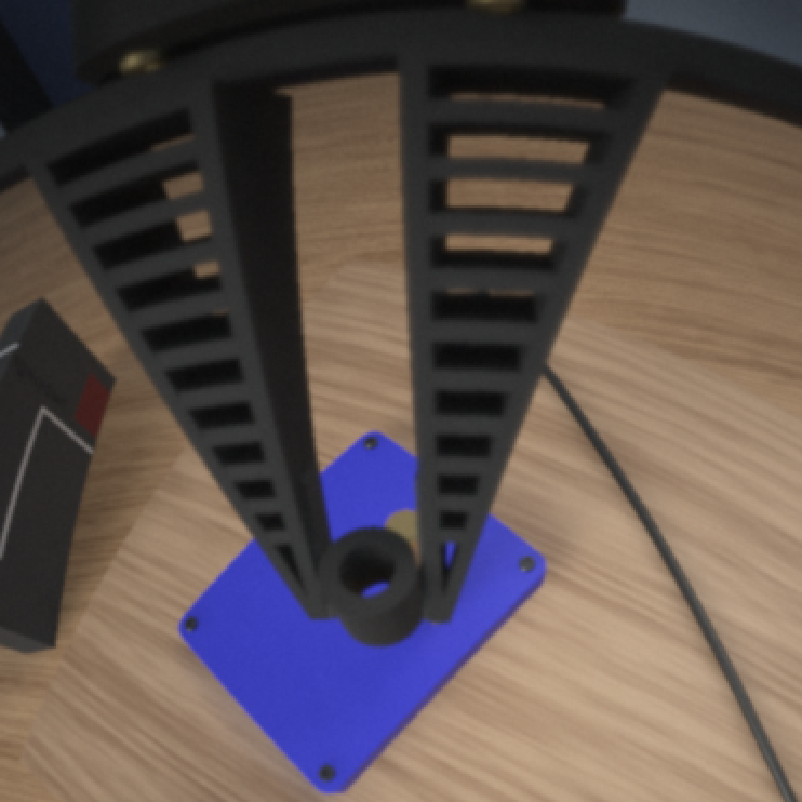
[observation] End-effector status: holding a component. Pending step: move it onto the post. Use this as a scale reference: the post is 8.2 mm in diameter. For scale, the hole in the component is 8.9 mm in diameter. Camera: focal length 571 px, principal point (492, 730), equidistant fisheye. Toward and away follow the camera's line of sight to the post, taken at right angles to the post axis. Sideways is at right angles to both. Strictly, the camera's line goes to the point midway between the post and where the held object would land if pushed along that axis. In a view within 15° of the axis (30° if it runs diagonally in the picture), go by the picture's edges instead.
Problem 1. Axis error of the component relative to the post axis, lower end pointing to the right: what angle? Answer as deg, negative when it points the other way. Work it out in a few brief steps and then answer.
Lower end at (382, 606)
10 mm back along its center line: (372, 583)
If it were straight, that would be at (368, 586)
The difference has a component of 4.8 px to the right
At about 6.25 px/mm, that's 4.8 / 6.25 = 0.8 mm
Its rear end leans asin(0.8 / 10) = 5° that way, so its lower end points to the left
Answer: -5
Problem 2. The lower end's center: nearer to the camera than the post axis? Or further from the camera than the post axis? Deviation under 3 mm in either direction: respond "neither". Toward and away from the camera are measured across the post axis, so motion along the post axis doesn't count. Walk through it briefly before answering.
Lower end at (382, 606), post at (403, 524)
Gap along the axis ≈ 7.6 mm
Pushed straight on, it lands at (391, 620)
Its miss has a component of 79.5 px nearer to the camera
Scale that way ≈ 4.57 px/mm
Offset = 79.5 / 4.57 = 17.4 mm
Answer: Nearer
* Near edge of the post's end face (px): (409, 536)
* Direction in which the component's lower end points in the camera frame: [-0.02, 0.18, 0.98]
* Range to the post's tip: 11.7 cm
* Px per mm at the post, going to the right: 5.0
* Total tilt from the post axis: 5°
